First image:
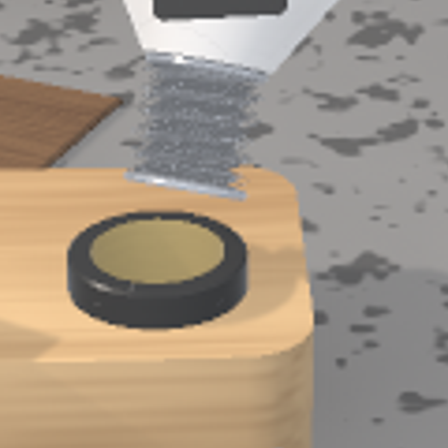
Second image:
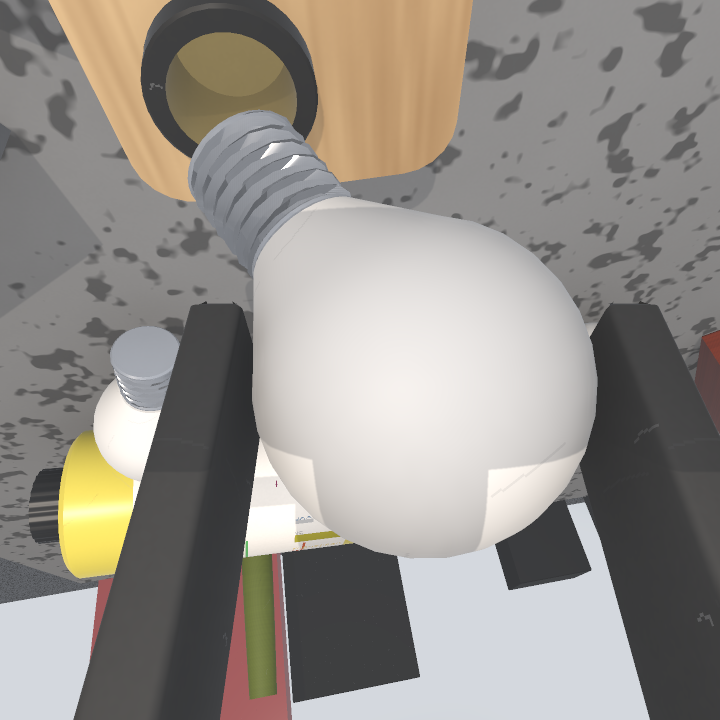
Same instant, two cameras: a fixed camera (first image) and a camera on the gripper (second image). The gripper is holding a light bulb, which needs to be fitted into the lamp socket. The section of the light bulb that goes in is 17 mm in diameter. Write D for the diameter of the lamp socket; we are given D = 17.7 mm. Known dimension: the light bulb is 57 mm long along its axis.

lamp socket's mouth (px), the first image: [157, 250]
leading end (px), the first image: [184, 190]
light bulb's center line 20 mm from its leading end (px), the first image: [211, 40]
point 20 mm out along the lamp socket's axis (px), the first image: [155, 113]
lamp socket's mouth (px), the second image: [233, 101]
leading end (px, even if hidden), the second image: [242, 162]
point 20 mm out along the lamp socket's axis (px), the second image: [237, 195]
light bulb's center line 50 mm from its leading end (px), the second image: [481, 462]
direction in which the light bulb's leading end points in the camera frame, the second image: [-0.59, -0.76, 0.27]
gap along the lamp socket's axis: 0.009 m
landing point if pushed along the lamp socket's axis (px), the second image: [240, 125]
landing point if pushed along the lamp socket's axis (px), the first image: [185, 249]
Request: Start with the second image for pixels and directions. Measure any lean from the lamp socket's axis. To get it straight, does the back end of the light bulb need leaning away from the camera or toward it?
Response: Toward the camera
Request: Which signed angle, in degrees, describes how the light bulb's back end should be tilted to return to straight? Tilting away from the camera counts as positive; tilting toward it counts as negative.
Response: -6.8°
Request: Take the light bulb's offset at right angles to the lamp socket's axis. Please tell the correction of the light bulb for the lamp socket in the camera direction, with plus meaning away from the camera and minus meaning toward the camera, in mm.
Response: -4 mm
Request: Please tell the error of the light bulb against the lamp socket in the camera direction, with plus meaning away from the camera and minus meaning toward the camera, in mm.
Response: +4 mm
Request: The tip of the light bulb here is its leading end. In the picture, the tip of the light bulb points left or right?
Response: left
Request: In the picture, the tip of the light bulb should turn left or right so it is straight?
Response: right
